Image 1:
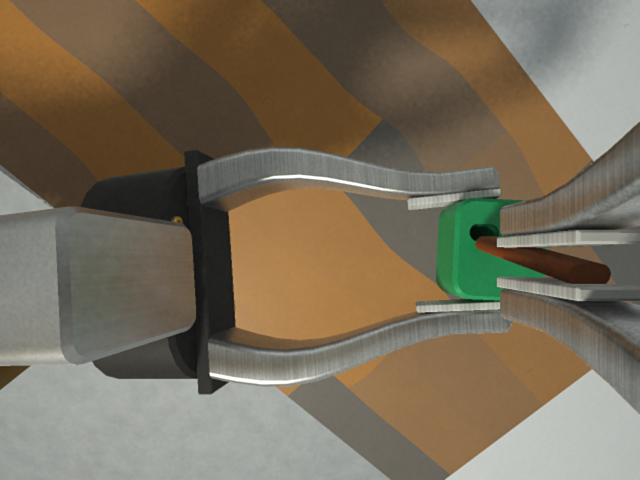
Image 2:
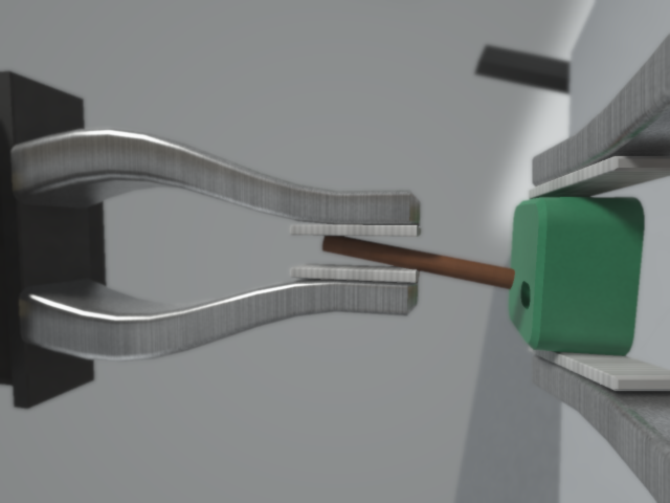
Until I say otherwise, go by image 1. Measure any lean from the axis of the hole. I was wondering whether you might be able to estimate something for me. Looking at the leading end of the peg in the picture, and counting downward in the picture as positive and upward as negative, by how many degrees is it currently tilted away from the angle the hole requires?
-10°
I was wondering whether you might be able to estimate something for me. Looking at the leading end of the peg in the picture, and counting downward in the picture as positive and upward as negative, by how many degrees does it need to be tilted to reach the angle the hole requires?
+10°
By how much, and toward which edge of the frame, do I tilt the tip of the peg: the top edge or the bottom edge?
10° toward the bottom edge
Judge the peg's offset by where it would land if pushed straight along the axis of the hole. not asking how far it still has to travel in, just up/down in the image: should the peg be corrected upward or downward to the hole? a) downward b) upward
b
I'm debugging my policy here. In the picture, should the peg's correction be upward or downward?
Upward
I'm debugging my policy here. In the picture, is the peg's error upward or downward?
Downward
